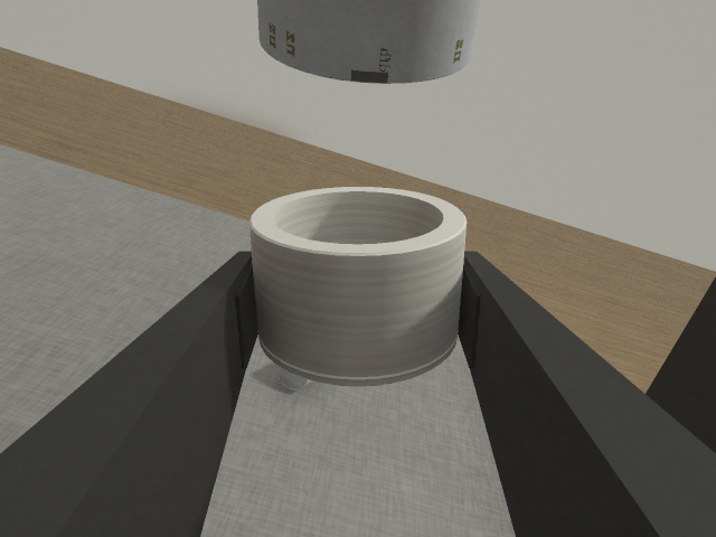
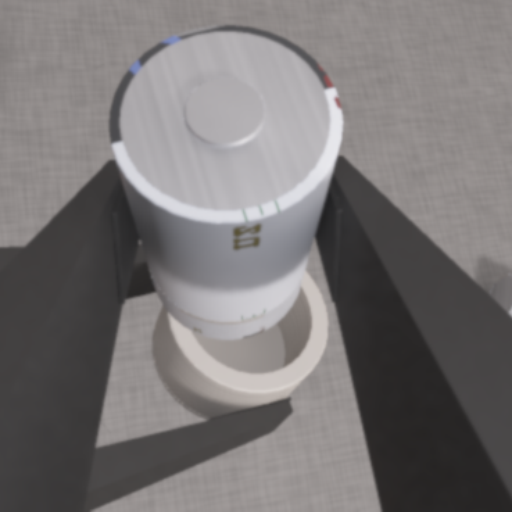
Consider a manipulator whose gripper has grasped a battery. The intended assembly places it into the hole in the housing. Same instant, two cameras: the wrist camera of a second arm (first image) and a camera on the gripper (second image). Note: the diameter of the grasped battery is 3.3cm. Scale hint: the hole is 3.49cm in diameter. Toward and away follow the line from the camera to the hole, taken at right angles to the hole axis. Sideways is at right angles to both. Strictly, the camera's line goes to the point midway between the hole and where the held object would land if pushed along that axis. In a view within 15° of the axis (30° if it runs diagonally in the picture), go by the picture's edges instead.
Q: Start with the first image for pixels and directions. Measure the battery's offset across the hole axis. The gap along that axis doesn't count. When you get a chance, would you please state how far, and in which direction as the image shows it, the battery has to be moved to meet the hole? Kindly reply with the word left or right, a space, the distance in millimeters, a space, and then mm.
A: left 1.4 mm

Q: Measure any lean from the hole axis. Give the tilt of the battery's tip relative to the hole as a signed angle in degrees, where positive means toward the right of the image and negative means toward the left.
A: -4°

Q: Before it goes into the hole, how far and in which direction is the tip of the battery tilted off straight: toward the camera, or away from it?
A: 16° away from the camera

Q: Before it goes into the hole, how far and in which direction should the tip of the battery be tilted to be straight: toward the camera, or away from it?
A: 16° toward the camera

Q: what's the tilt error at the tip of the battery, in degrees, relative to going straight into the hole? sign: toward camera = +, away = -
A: -16°

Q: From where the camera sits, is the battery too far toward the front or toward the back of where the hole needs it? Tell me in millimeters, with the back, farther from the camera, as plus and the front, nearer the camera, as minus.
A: -15.5 mm
